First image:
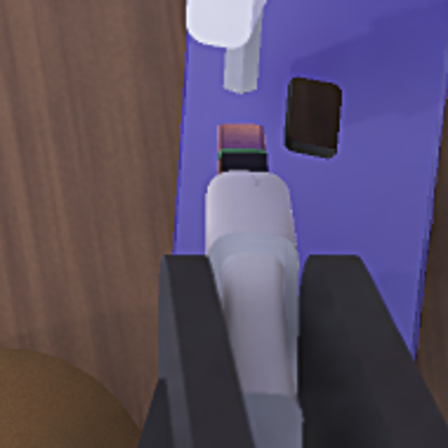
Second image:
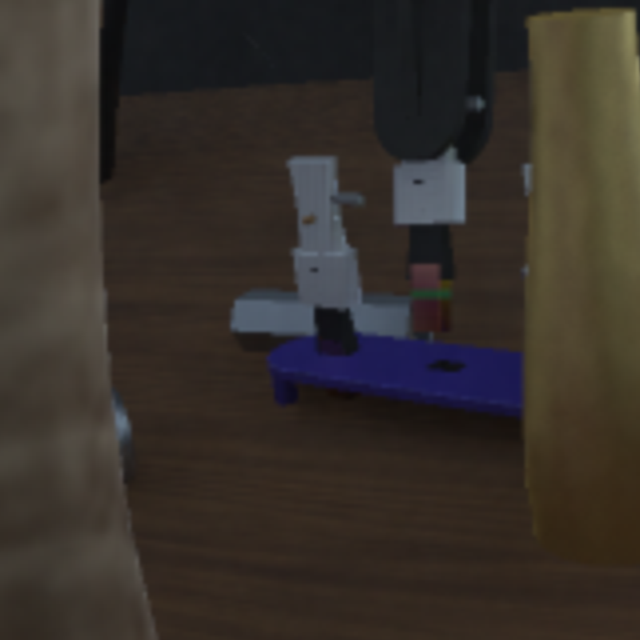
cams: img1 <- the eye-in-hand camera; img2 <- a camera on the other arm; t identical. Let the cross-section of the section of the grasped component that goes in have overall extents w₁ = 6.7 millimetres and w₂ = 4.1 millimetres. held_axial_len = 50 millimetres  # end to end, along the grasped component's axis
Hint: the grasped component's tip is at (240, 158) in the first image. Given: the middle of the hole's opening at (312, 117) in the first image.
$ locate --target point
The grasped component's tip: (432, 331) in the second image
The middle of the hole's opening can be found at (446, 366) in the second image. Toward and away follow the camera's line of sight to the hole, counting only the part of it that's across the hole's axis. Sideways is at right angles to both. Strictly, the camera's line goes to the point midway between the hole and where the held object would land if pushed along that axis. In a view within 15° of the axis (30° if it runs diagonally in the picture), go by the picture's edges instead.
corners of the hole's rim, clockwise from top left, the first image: (289, 75), (343, 85), (336, 160), (282, 150)
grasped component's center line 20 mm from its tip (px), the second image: (429, 224)

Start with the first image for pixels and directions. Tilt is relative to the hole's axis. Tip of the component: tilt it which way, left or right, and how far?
12° to the right

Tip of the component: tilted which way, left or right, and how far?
12° to the left
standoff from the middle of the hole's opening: 8.7 mm
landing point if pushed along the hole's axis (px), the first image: (263, 119)
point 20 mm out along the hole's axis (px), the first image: (262, 215)

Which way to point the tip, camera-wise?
Toward the camera.

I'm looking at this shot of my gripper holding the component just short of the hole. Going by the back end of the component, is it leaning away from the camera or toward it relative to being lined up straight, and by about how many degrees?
Toward the camera, 10°
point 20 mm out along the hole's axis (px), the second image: (434, 266)

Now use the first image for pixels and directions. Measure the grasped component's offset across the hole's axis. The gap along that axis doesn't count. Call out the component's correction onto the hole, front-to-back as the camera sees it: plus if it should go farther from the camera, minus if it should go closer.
-2.7 mm

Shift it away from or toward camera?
Toward
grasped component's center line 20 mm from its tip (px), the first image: (247, 256)

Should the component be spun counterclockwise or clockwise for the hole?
Clockwise
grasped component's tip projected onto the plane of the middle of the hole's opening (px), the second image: (438, 374)
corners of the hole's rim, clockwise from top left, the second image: (423, 368), (438, 359), (470, 363), (455, 372)

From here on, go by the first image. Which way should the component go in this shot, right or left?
It should go right.

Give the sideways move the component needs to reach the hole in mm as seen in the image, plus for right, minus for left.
+3.8 mm

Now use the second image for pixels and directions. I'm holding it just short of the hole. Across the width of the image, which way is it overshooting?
To the left.
